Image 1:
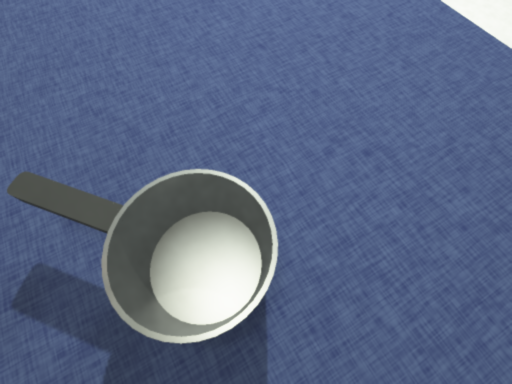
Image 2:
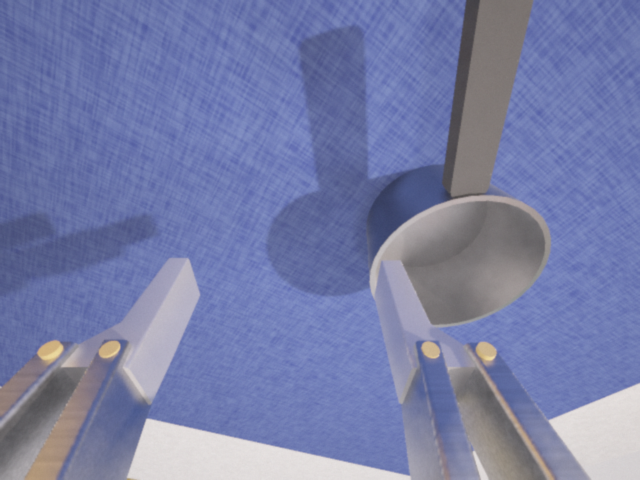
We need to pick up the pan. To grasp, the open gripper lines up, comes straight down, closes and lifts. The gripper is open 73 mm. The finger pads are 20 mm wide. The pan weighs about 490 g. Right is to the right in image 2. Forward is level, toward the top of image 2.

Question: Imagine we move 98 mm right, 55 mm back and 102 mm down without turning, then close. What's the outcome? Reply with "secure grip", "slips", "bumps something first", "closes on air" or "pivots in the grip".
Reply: bumps something first
